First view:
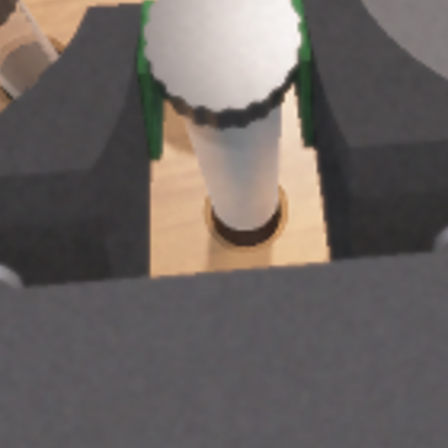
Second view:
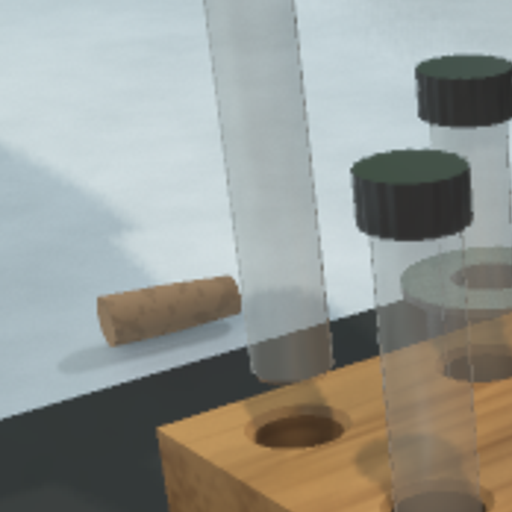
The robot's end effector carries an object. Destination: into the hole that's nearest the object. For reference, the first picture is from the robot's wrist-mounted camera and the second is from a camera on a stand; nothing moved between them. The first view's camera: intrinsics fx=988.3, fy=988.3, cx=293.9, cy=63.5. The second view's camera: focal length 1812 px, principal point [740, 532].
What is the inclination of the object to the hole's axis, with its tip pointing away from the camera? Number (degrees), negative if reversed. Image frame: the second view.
0
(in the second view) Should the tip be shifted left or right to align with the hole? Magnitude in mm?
Left, 0.3 mm
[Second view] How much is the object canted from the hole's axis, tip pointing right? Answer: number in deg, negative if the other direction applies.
0
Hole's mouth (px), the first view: [246, 210]
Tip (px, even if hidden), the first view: [244, 197]
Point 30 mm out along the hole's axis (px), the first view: [242, 182]
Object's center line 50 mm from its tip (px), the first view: [236, 138]
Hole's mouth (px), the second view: [298, 426]
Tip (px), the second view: [293, 371]
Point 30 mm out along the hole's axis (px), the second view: [277, 256]
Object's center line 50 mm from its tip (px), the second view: [257, 67]
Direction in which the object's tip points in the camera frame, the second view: [-0.01, 0.88, 0.48]
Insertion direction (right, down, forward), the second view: [-0.01, 0.88, 0.48]
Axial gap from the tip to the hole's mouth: 10.3 mm
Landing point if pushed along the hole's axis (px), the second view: [299, 427]
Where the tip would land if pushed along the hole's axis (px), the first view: [246, 206]
